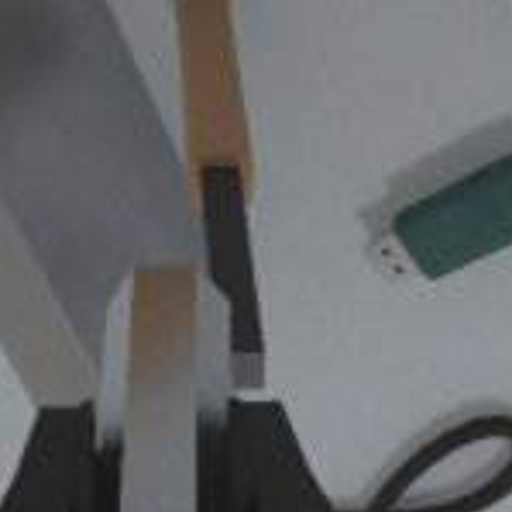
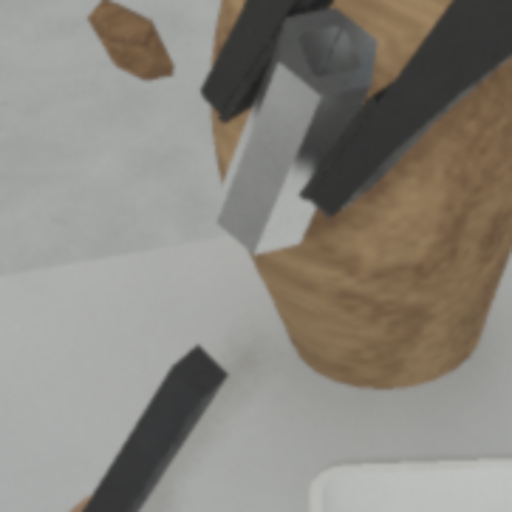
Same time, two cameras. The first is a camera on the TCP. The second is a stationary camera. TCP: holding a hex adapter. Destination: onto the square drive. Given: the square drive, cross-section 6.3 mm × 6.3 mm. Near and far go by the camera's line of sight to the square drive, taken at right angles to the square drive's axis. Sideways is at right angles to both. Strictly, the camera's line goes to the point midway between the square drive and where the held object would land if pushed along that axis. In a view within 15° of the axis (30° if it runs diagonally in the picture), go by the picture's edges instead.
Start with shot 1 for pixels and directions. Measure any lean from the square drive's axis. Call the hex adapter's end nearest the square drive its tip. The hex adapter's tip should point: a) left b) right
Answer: a
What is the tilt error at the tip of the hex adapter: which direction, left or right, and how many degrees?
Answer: Right, 3°
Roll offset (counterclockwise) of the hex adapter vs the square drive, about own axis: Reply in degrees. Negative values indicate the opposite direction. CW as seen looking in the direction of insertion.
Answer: -27
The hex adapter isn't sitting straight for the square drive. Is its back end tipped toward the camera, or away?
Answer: Away
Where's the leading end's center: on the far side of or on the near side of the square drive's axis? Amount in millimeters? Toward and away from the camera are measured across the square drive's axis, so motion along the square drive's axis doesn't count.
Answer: near side, 20.0 mm
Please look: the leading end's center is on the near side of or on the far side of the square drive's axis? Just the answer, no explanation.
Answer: near side
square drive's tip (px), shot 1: (241, 371)
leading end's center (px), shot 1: (168, 302)
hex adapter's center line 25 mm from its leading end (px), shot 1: (164, 473)
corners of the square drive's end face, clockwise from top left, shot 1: (218, 353), (265, 352), (264, 389), (217, 390)
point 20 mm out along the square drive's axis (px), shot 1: (252, 474)
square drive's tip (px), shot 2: (199, 371)
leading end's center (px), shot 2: (261, 213)
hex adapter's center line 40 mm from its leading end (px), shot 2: (323, 63)
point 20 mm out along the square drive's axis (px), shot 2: (247, 297)
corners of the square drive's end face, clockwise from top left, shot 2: (169, 367), (198, 343), (229, 375), (201, 399)
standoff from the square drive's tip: 11.0 mm
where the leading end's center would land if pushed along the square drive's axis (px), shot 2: (235, 254)
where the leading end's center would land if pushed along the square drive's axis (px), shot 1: (166, 250)
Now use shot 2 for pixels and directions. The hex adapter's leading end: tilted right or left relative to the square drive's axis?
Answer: right
